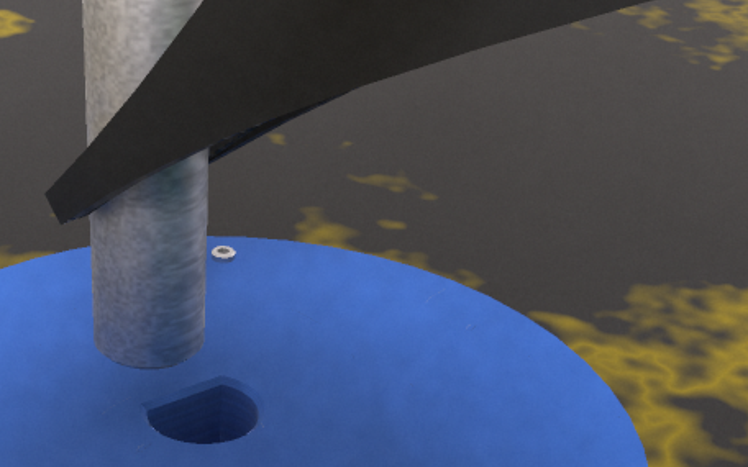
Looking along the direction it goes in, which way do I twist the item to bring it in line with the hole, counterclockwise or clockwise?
Twist it 12° clockwise.
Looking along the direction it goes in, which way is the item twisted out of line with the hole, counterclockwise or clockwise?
It's twisted 12° counterclockwise out of line.
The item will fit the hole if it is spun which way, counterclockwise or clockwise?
clockwise
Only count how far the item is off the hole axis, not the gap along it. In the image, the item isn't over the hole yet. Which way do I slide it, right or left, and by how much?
Right, 7.5 mm
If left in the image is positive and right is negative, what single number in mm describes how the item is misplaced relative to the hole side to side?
+7.5 mm
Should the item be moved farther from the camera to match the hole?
No
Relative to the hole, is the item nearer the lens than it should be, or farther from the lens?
Farther
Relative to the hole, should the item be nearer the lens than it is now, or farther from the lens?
Nearer
